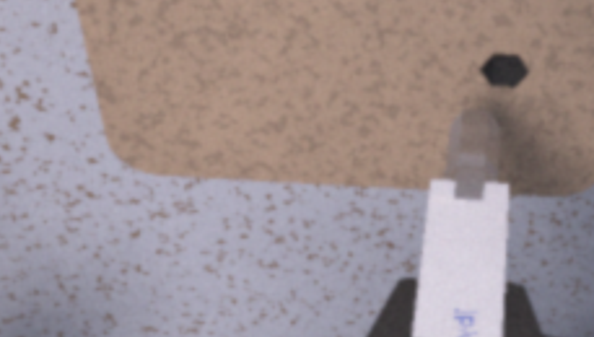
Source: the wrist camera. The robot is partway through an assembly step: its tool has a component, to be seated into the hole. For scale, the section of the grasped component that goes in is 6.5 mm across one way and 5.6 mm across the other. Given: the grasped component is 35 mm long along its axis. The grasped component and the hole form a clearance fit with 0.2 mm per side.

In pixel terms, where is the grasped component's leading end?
(475, 124)
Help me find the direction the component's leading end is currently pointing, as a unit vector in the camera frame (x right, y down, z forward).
[0.00, -0.63, 0.78]
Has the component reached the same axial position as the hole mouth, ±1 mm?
no
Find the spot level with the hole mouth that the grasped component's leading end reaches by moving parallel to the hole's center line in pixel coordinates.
(478, 85)
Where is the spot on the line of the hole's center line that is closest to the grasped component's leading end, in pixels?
(502, 109)
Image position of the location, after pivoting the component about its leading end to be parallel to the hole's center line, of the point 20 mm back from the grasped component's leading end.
(465, 242)
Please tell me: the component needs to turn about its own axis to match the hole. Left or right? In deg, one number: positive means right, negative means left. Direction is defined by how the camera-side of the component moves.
0
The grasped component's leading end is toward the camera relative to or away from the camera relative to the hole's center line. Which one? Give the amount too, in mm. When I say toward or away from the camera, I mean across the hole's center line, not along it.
2.9 mm away
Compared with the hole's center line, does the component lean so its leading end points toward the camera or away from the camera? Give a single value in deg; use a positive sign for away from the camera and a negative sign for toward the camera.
0
